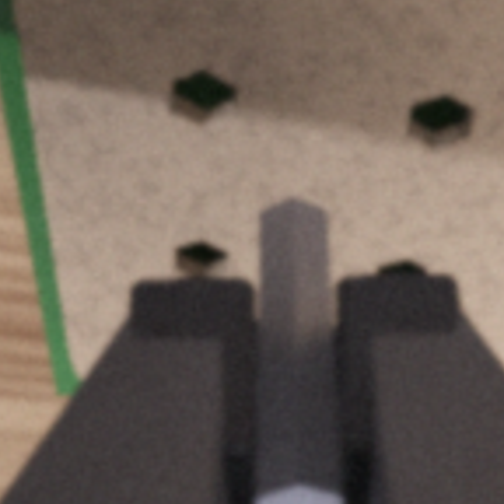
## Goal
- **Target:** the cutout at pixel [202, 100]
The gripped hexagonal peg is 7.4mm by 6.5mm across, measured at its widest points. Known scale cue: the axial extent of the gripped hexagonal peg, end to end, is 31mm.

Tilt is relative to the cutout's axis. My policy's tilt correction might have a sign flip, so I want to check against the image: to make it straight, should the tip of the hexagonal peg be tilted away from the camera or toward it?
The tip should be tilted toward the camera.
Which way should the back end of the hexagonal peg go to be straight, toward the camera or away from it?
Away from the camera, by 2.4°.
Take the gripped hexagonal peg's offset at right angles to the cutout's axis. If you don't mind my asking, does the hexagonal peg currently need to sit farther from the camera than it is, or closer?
closer
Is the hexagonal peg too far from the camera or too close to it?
Too far from the camera, by 1.2 mm.
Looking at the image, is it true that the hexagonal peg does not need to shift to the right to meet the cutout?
Yes
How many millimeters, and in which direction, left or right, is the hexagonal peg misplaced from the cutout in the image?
10.4 mm, right
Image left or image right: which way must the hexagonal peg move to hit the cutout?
Image left
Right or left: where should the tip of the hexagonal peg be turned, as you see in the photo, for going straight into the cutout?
right
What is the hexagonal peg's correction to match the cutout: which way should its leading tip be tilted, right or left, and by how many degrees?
Right, 3.6 degrees
